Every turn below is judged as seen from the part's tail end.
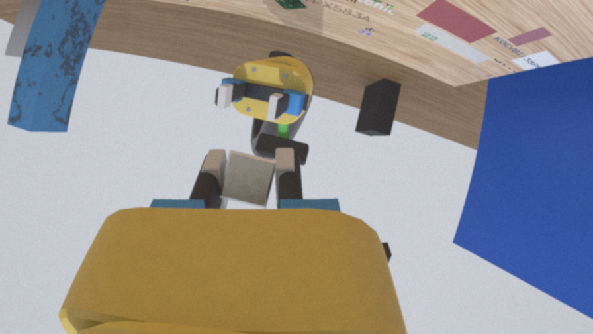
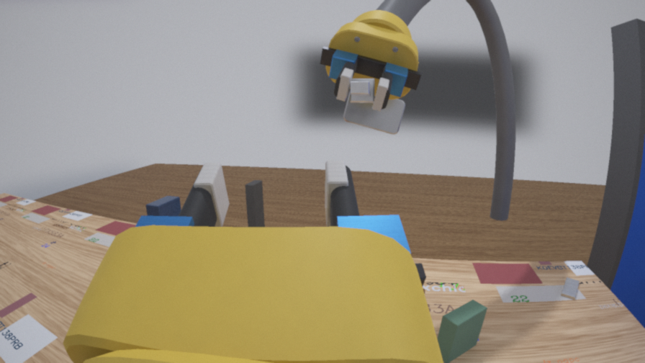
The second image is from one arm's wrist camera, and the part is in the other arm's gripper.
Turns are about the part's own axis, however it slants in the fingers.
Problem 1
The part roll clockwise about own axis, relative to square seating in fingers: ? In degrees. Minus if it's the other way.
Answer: 14.7

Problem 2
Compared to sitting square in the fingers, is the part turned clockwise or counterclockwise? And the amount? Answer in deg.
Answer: clockwise, 14.7°
